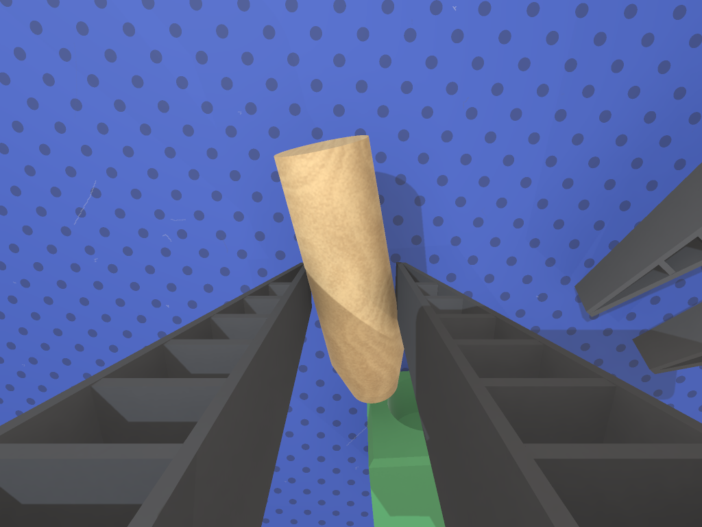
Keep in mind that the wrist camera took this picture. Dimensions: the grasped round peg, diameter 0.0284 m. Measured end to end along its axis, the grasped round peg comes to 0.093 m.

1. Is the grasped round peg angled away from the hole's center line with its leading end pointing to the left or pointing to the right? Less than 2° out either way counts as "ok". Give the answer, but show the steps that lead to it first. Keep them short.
Leading end at [374, 384]
50 mm back along its center line: [349, 274]
If it were straight, that would be at [365, 268]
The difference has a component of 14.2 px to the left
At about 2.85 px/mm, that's 14.2 / 2.85 = 5.0 mm
Its tail end leans asin(5.0 / 50) = 6° that way, so its leading end points to the right
=> right
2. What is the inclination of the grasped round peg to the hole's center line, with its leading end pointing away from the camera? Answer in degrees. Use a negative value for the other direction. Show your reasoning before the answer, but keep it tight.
Leading end at [374, 384]
50 mm back along its center line: [349, 274]
If it were straight, that would be at [365, 268]
The difference has a component of 4.7 px nearer to the camera
At about 1.08 px/mm, that's 4.7 / 1.08 = 4.4 mm
Its tail end leans asin(4.4 / 50) = 5° that way, so its leading end points further from the camera
=> 5
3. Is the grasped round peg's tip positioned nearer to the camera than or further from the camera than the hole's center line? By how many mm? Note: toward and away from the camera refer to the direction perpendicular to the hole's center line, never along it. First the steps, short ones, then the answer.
Leading end at [374, 384], hole at [425, 401]
Gap along the axis ≈ 12.4 mm
Pushed straight in, it lands at [376, 409]
Its miss has a component of 8.4 px nearer to the camera
Scale that way ≈ 1.74 px/mm
Offset = 8.4 / 1.74 = 4.8 mm
=> 4.8 mm nearer
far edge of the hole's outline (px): [422, 376]
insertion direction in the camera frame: [0.09, 0.94, 0.33]
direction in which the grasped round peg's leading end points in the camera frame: [0.19, 0.90, 0.40]
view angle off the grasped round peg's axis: 47°
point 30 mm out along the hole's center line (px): [424, 339]
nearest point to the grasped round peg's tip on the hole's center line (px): [425, 376]
